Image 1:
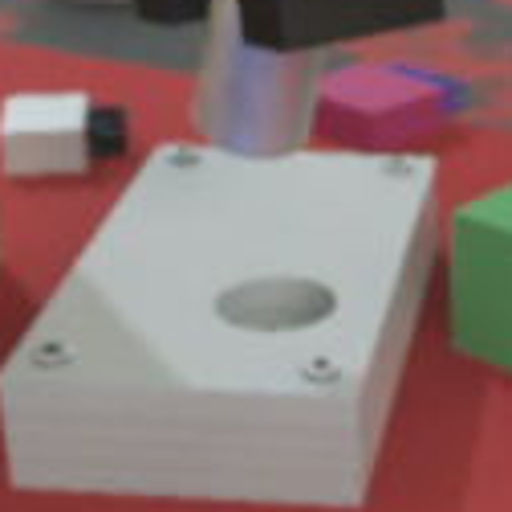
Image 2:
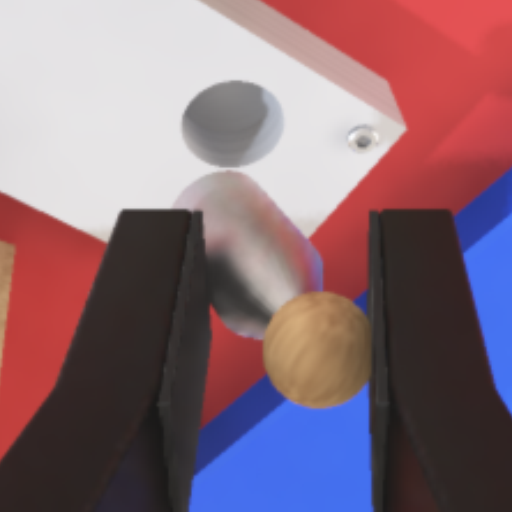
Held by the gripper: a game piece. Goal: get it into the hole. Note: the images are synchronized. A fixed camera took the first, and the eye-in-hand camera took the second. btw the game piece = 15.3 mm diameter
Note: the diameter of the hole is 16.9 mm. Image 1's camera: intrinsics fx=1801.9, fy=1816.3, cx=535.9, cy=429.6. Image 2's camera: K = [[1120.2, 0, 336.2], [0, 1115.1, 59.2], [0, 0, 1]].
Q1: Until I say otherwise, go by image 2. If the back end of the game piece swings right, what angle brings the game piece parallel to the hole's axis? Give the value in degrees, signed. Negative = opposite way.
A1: -18

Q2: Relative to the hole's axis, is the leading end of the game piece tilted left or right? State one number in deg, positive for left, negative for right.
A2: 18

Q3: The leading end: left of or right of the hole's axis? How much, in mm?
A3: Left, 4.6 mm

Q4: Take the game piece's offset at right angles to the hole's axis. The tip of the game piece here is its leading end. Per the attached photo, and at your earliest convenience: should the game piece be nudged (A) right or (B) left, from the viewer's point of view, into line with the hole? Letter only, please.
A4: A

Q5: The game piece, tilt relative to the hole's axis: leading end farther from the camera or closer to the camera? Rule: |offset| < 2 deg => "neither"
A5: Farther

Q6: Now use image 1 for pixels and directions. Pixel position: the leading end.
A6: (250, 127)

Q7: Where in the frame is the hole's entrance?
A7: (275, 303)

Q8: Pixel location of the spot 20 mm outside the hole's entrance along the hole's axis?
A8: (268, 165)

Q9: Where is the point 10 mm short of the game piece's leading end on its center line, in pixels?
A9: (262, 63)

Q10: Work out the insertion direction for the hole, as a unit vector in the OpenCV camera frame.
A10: [-0.02, 0.87, 0.50]

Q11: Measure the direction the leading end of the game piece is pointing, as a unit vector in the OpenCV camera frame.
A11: [-0.26, 0.72, 0.65]

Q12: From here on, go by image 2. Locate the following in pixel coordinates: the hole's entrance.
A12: (233, 125)

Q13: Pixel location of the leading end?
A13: (215, 216)

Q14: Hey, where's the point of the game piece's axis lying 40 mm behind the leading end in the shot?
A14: (345, 382)

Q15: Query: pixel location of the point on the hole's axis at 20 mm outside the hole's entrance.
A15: (245, 197)

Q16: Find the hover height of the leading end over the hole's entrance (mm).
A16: 23.7 mm

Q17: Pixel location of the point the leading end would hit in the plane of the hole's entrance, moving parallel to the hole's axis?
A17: (204, 128)

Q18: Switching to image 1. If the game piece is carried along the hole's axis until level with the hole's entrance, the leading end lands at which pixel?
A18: (259, 290)
